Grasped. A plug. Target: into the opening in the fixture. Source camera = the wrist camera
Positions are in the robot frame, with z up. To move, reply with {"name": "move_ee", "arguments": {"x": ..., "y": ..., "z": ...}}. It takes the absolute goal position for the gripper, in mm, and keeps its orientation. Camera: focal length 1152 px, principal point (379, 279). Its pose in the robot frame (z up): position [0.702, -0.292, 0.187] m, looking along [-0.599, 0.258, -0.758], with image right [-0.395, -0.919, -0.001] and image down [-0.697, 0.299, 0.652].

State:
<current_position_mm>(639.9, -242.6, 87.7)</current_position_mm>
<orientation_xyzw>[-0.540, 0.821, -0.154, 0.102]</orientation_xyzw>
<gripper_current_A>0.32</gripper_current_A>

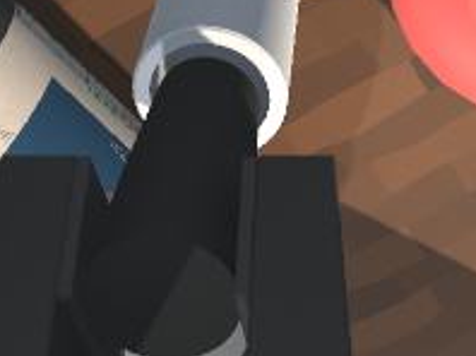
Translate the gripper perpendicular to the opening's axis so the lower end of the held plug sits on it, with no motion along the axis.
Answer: {"name": "move_ee", "arguments": {"x": 639.8, "y": -242.5, "z": 87.7}}
